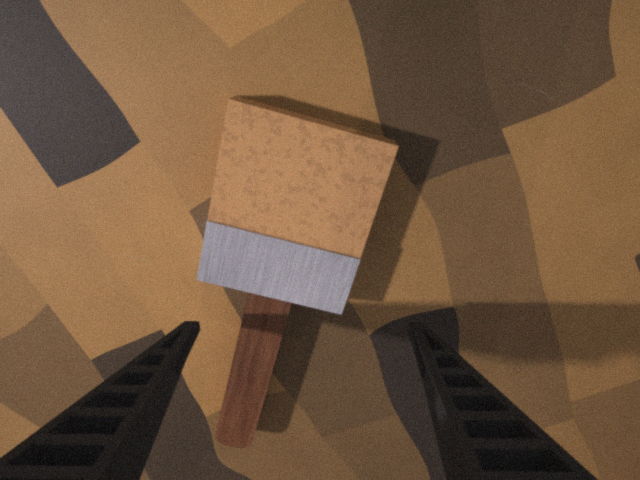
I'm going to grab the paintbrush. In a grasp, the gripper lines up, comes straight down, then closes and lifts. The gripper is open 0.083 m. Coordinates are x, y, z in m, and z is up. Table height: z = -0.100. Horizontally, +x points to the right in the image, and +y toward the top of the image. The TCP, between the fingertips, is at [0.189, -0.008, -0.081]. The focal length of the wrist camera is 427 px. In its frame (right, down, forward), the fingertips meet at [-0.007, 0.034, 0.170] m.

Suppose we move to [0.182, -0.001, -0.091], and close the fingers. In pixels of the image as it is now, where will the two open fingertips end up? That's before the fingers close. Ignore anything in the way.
[189, 296] and [389, 297]

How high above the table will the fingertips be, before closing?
0.009 m

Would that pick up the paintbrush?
Yes.

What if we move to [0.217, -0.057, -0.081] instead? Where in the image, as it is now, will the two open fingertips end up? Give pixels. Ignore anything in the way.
[276, 418] and [464, 420]

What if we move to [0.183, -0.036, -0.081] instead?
[194, 381] and [389, 382]
